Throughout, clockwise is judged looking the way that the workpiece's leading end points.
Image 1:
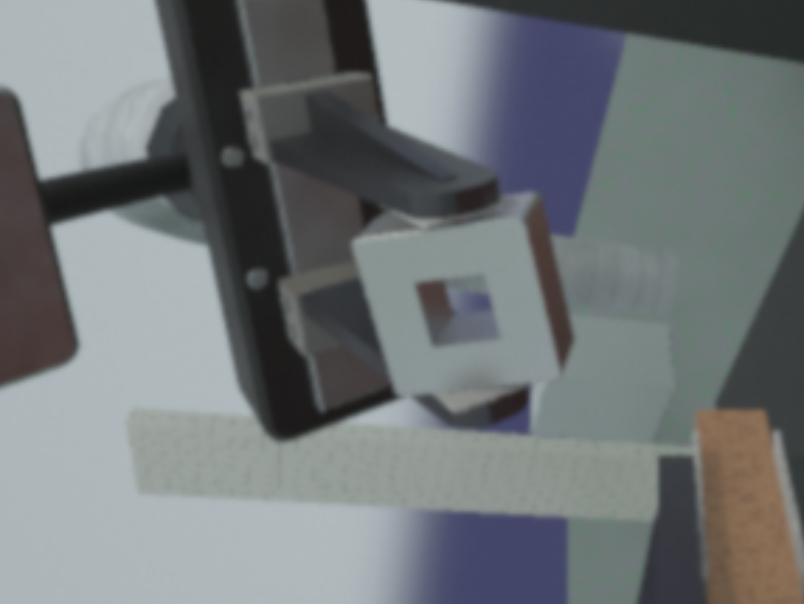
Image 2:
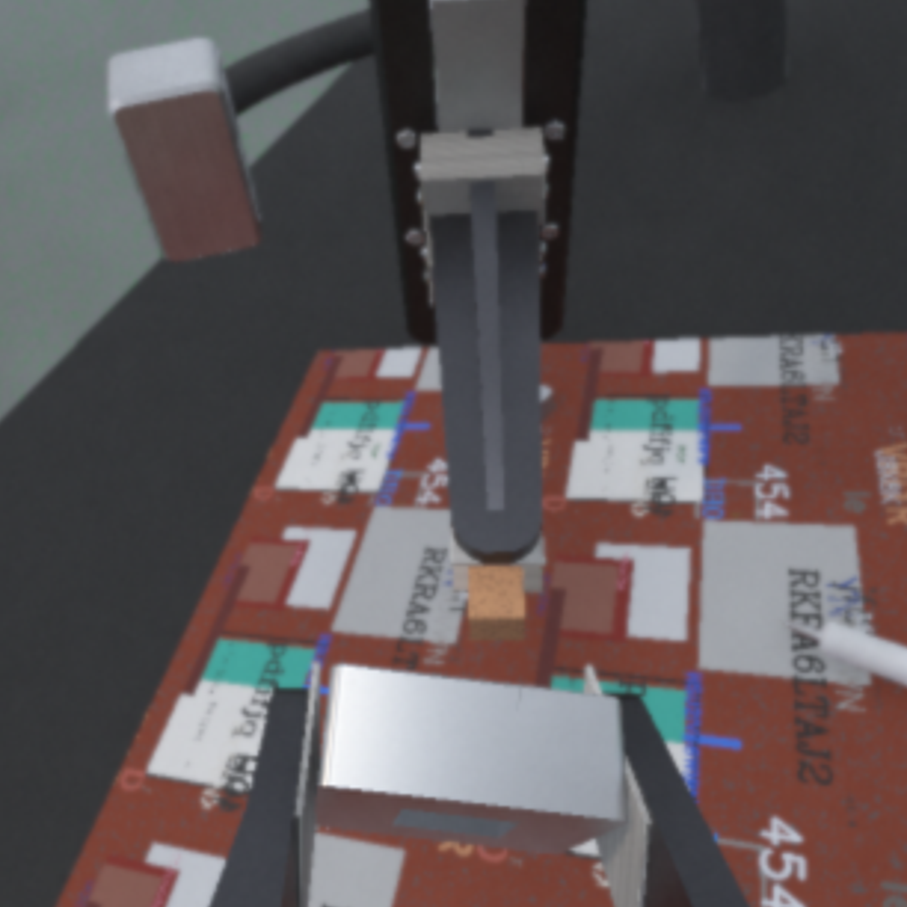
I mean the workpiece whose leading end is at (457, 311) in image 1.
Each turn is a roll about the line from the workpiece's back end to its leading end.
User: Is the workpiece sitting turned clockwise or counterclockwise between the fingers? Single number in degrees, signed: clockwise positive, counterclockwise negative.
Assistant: 4
